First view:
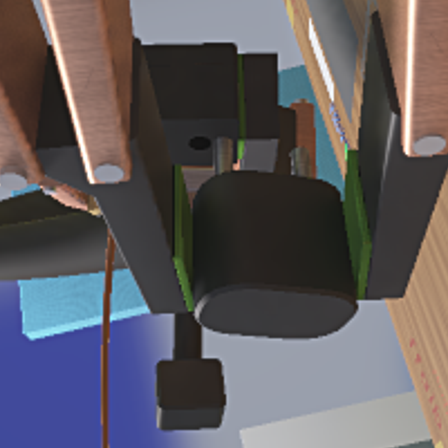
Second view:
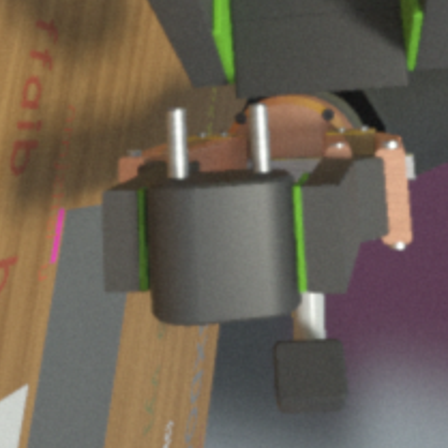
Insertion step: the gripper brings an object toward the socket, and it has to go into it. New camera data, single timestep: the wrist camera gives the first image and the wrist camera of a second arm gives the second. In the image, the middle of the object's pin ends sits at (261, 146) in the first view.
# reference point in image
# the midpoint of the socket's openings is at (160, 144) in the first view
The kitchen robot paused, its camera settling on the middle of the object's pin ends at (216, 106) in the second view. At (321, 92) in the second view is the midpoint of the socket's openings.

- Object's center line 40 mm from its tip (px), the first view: (274, 298)
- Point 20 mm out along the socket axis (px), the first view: (157, 215)
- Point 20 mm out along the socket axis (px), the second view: (330, 182)
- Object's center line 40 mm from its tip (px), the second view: (225, 288)
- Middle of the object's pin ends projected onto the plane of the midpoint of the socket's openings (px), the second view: (216, 100)
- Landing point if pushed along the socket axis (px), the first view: (261, 141)
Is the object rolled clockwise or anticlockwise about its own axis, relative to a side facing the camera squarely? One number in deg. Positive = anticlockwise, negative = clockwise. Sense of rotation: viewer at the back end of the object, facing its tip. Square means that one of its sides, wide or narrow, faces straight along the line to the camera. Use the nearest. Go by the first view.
-20.2
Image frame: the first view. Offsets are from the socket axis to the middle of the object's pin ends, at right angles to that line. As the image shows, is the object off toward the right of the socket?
Yes
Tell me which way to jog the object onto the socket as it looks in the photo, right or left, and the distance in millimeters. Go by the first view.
Left, 24.0 millimeters
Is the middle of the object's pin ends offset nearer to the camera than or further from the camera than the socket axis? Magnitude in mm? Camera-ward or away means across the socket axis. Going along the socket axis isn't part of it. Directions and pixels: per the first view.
Nearer, 0.7 mm
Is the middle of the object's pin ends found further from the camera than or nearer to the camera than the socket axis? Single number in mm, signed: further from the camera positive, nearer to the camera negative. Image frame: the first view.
-0.7
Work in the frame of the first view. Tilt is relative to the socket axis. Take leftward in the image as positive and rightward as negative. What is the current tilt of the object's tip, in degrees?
1.6°
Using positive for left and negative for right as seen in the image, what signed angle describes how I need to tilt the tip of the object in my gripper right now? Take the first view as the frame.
-1.6°
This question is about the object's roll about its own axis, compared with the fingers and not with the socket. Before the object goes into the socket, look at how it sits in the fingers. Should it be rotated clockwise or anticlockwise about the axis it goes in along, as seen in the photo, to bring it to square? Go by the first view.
It should be rotated anticlockwise.
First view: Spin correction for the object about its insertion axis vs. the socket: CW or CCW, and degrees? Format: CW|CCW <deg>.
CCW 14.9
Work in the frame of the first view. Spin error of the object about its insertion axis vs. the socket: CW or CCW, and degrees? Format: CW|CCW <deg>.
CW 14.9
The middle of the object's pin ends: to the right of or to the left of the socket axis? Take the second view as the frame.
Left
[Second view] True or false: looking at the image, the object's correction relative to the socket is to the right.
True
